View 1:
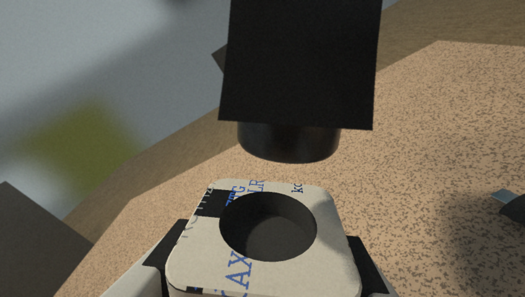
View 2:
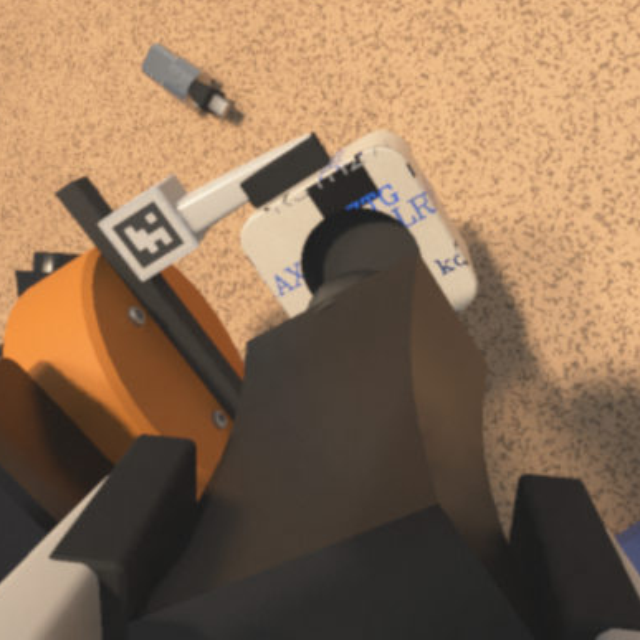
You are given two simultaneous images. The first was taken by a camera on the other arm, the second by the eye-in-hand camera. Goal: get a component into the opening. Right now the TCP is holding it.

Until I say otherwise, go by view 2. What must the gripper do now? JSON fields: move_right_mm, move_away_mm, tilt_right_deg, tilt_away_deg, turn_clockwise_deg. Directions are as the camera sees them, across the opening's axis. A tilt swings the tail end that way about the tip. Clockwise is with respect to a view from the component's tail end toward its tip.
{"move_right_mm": -3.1, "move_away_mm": -1.8, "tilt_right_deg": 0, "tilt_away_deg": 0, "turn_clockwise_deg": 0}
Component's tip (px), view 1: x=286, y=142
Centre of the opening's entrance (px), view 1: x=268, y=219
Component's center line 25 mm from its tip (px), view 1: x=296, y=31
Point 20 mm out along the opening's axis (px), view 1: x=272, y=159
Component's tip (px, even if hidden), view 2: x=368, y=325
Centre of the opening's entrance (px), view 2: x=360, y=265
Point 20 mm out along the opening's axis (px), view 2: x=354, y=304
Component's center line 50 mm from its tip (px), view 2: x=346, y=536
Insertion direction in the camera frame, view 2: [0.10, -0.36, 0.93]
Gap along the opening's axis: 0.0245 m
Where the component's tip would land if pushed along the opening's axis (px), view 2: x=373, y=274
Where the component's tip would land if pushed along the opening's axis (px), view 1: x=279, y=217
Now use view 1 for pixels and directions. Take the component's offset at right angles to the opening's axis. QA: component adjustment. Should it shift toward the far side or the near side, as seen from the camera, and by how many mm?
Near side, 1.4 mm
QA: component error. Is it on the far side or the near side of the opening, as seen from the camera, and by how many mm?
Far side, 1.4 mm
